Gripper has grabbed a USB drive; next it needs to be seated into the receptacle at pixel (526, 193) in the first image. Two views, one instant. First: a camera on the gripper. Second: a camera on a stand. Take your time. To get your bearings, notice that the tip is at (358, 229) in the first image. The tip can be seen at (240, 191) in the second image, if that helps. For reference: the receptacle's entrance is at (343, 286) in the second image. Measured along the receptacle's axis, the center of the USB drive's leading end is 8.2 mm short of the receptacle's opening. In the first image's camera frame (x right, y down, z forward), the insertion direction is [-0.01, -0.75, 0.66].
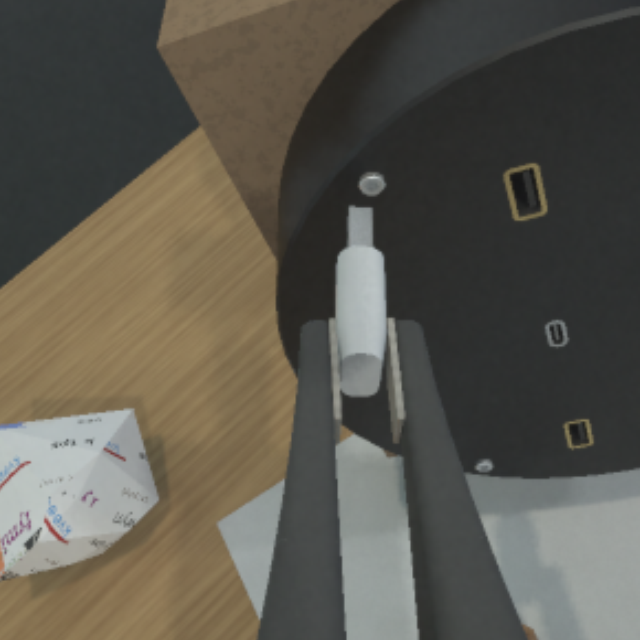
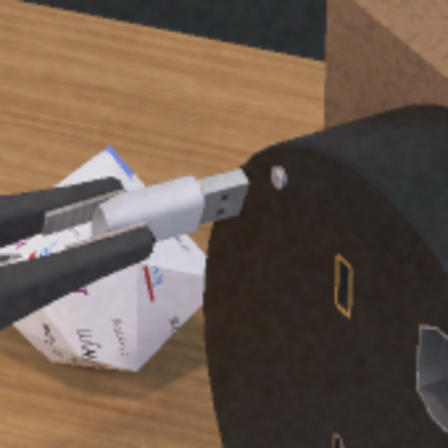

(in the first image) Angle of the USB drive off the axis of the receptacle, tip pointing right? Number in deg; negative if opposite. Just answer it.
2

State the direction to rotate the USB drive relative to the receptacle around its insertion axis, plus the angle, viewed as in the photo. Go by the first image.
counterclockwise, 21°

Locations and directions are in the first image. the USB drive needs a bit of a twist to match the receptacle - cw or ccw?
ccw
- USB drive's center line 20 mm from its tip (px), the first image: (359, 305)
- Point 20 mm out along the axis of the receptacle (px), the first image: (545, 265)
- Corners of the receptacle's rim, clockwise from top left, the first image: (508, 173), (533, 167), (542, 211), (518, 217)
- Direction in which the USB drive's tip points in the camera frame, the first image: [0.03, -0.74, 0.67]
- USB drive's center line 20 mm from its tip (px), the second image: (162, 211)
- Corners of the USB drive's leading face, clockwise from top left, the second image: (241, 167), (250, 182), (239, 215), (231, 200)
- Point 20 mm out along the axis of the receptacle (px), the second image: (266, 311)
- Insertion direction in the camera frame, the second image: [0.82, -0.25, 0.52]
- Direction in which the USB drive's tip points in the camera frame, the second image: [0.83, -0.22, 0.51]
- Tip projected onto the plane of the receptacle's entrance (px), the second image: (271, 182)
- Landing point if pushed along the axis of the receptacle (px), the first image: (356, 201)
